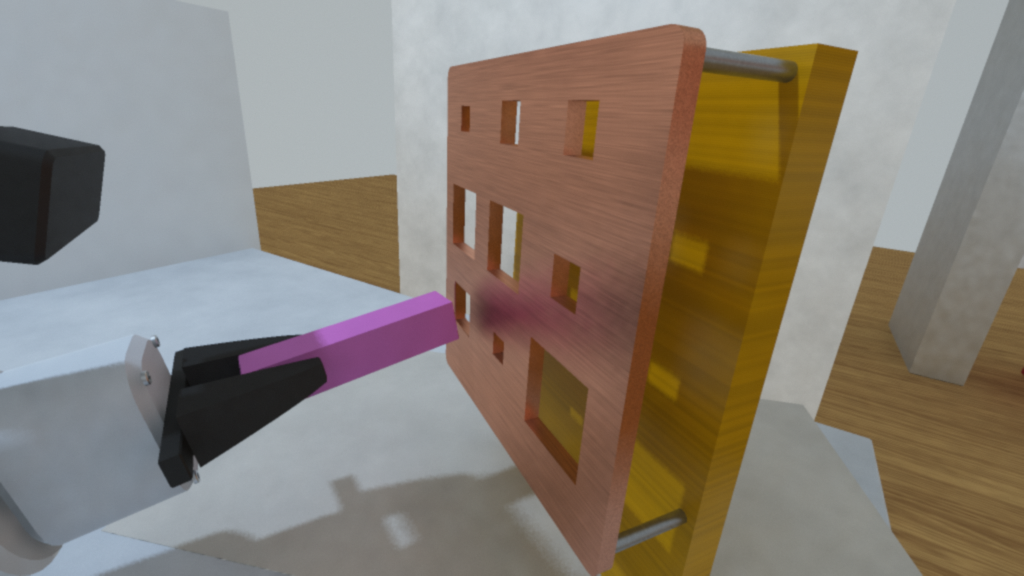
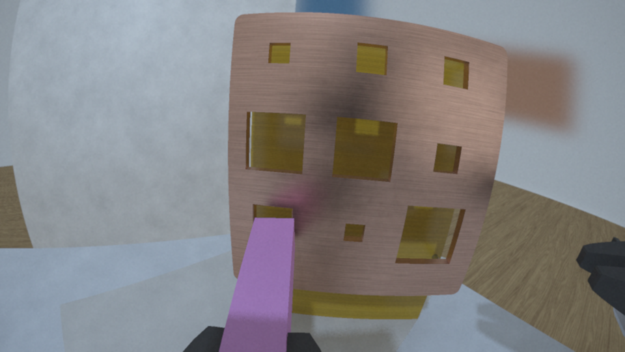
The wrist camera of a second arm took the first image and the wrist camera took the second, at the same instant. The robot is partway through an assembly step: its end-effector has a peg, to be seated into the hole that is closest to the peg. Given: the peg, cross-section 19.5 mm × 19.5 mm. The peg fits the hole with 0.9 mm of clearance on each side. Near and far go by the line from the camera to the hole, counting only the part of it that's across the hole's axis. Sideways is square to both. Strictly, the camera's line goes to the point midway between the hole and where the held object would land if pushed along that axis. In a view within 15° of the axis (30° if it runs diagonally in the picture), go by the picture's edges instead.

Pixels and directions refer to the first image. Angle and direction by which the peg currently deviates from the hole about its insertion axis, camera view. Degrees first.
3° counterclockwise
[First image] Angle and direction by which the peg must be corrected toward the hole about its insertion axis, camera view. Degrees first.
3° clockwise
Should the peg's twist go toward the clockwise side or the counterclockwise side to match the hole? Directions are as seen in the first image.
clockwise
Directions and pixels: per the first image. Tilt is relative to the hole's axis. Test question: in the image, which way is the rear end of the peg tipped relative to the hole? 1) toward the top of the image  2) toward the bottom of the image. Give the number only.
2
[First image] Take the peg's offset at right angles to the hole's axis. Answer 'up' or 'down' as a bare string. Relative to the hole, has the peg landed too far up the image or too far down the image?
down
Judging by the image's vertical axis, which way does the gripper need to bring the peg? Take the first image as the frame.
Up
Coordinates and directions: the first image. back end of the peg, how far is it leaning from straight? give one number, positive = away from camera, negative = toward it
-2°
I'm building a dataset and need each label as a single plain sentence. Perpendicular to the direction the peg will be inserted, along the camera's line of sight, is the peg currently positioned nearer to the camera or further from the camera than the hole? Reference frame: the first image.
It is positioned nearer to the camera.
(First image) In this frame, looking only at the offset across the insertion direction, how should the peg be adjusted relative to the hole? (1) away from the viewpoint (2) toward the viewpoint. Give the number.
1
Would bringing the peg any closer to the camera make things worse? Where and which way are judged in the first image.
Yes
